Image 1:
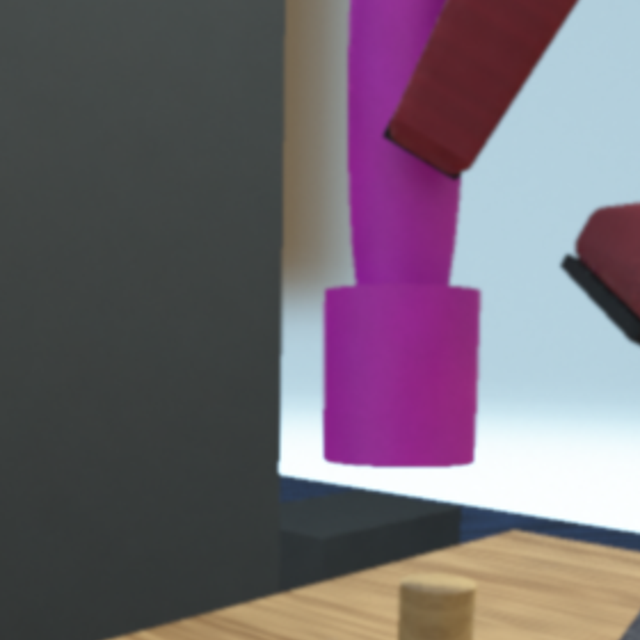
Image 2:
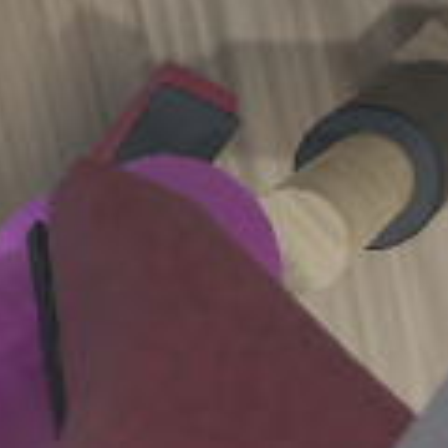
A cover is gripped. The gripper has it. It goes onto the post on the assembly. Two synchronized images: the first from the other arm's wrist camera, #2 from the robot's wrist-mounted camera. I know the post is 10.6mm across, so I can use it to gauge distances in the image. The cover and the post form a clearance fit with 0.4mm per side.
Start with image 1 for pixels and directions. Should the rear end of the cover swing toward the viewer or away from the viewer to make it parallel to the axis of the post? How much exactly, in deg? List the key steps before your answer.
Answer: If it were straight, the cover would be seen about 82° from end-on
It's seen about 85° from end-on
Its rear end leans 85 - 82 = 3° away from the viewer, so its leading end points toward the viewer
=> toward, 3°
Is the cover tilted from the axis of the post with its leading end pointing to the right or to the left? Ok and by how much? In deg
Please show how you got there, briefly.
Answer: Leading end at (398, 462)
50 mm back along its center line: (407, 60)
If it were straight, that would be at (412, 53)
The difference has a component of 5.8 px to the left
At about 8.17 px/mm, that's 5.8 / 8.17 = 0.7 mm
Its rear end leans asin(0.7 / 50) = 1° that way, so its leading end points to the right
=> right, 1°
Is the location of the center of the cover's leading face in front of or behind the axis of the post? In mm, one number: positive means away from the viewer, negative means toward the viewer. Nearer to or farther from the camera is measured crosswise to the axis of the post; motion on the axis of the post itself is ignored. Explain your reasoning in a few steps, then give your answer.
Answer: Image 1: leading end at (398, 462), post at (437, 582)
Image 2: leading end at (169, 266), post at (292, 243)
Let g be the gap along the axis, d the offset away from image 1's camera, and s the offset to the right in image 1
s ≈ -6.0 mm
In image 1 it looks 15.6 mm out along the axis: 0.97 g + 0.26 d + 0.01 s = 15.6
In image 2 it looks 9.3 mm out along the axis: 0.29 g - 0.95 d - 0.07 s = 9.3
Solving: g = 17.2 mm, d = -4.1 mm
=> -4.1
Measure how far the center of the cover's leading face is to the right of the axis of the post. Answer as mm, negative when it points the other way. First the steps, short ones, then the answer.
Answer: Leading end at (398, 462), post at (437, 582)
Gap along the axis ≈ 17.2 mm
Pushed straight on, it lands at (393, 588)
Its miss has a component of 43.7 px to the left
Scale that way ≈ 7.34 px/mm
Offset = 43.7 / 7.34 = 6.0 mm
=> -6.0
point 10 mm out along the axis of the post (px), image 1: (441, 512)
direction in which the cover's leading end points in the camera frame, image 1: [-0.01, 0.99, 0.15]
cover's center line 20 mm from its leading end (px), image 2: (103, 306)
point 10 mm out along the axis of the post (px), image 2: (268, 264)
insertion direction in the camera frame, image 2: [0.44, -0.21, 0.87]
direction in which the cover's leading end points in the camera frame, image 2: [0.42, -0.16, 0.89]
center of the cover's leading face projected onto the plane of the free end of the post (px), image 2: (219, 229)
